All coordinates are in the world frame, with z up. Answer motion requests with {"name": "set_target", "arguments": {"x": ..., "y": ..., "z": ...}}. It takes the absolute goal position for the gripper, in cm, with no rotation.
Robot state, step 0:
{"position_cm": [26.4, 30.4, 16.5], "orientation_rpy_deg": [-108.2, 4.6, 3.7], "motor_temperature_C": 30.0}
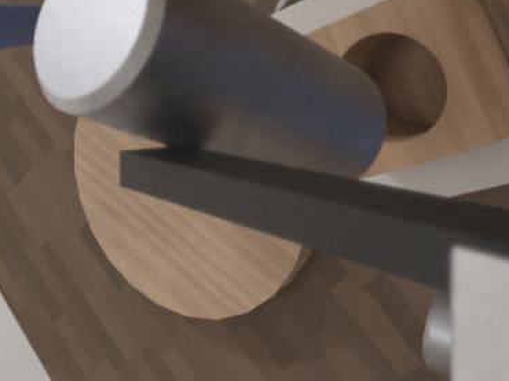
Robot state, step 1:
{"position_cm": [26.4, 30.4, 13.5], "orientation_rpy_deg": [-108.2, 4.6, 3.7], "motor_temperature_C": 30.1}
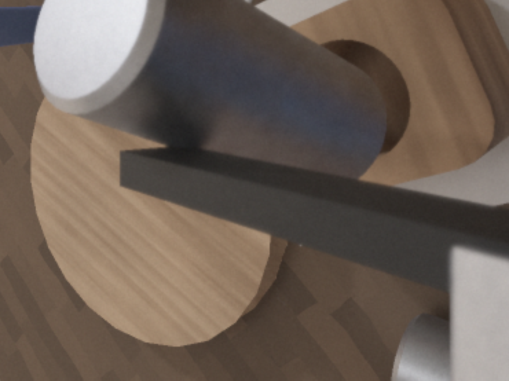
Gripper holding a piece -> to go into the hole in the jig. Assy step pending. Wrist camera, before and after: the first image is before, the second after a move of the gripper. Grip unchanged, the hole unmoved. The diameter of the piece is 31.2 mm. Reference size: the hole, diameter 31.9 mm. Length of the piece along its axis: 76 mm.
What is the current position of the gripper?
[26.4, 30.4, 13.5]
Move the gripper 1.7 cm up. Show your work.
Now at [26.4, 30.4, 13.5]
Move by [0.0, 0.0, 1.7]
x: 26.4 + 0.0 = 26.4
y: 30.4 + 0.0 = 30.4
z: 13.5 + 1.7 = 15.2
Answer: {"name": "set_target", "arguments": {"x": 26.4, "y": 30.4, "z": 15.2}}
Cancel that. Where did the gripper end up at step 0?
[26.4, 30.4, 16.5]
